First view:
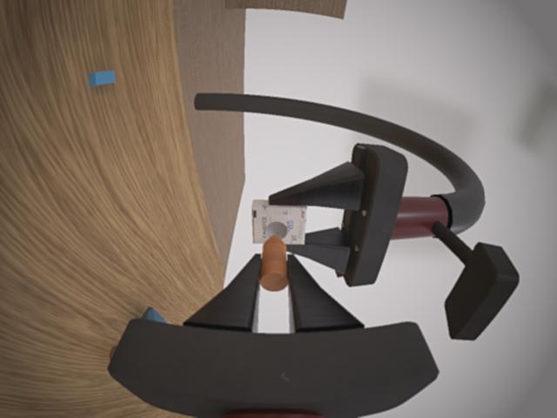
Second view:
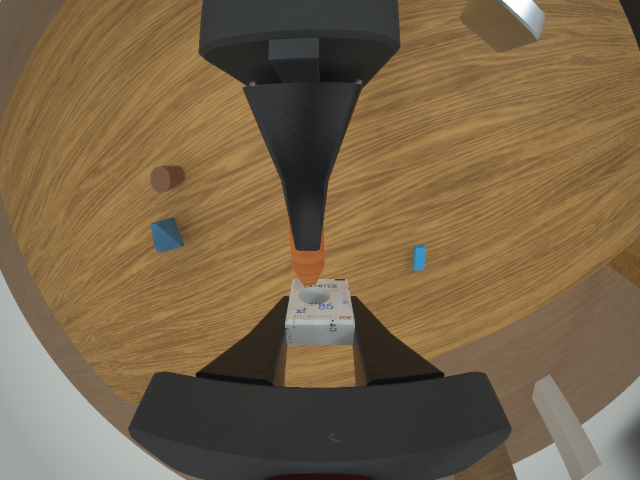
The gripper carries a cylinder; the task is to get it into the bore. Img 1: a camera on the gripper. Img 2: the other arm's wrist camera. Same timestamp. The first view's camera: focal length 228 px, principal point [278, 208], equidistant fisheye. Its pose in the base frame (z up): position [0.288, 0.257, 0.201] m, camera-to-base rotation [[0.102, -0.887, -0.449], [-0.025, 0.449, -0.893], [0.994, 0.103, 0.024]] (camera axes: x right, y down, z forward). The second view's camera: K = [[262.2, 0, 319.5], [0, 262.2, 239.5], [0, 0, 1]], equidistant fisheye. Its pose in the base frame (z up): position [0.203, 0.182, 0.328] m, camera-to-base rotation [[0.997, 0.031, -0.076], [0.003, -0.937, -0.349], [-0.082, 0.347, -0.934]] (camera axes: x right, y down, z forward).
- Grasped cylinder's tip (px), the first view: [274, 239]
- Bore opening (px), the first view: [276, 231]
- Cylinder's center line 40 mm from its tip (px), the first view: [274, 276]
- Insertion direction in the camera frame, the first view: [-0.01, -0.45, 0.89]
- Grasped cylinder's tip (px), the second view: [309, 281]
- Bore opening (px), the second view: [314, 295]
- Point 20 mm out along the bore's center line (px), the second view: [314, 263]
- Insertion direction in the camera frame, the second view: [0.00, 0.93, 0.38]
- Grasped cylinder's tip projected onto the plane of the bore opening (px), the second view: [309, 293]
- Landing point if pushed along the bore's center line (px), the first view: [274, 234]

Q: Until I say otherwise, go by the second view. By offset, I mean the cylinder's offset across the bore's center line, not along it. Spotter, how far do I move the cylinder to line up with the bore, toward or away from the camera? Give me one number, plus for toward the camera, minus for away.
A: +1.7 mm

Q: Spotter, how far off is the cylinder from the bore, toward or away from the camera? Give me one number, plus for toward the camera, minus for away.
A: -1.7 mm

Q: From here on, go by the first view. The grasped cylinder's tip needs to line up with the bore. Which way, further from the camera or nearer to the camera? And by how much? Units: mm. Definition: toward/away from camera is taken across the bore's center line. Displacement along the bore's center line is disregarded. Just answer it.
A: Nearer, 2.8 mm

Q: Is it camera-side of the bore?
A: No.
